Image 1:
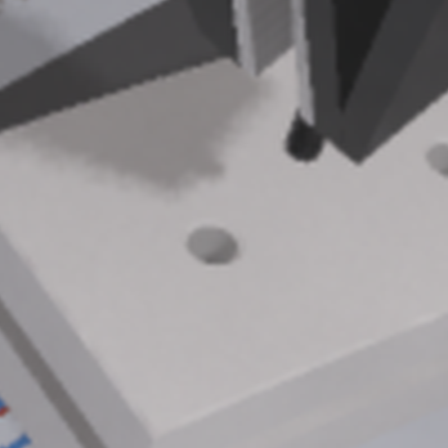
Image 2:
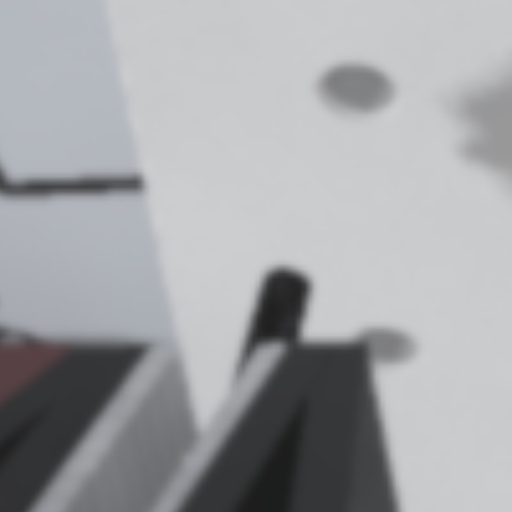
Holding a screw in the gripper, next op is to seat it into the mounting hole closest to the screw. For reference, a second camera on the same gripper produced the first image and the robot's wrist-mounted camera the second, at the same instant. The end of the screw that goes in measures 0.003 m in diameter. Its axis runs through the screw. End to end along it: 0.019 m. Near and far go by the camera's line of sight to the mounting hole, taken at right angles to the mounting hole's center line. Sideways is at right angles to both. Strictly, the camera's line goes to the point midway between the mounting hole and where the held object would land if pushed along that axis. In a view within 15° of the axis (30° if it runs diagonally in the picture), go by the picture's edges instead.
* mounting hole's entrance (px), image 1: (213, 241)
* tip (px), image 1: (301, 149)
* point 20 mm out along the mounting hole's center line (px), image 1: (271, 72)
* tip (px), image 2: (288, 281)
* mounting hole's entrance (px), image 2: (359, 94)
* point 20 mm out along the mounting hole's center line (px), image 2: (290, 354)
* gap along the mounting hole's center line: 12.0 mm
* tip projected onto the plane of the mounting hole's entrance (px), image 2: (328, 132)
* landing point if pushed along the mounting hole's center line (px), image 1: (265, 245)
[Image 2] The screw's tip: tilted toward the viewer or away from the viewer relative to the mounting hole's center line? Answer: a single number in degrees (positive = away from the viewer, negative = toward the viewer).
0
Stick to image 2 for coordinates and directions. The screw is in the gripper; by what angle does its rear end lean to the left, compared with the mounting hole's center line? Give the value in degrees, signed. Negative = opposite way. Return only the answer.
0
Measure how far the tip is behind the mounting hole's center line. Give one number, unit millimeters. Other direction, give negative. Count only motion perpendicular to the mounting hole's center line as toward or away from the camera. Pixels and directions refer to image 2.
+4.2
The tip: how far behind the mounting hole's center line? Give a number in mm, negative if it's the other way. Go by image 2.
+4.2
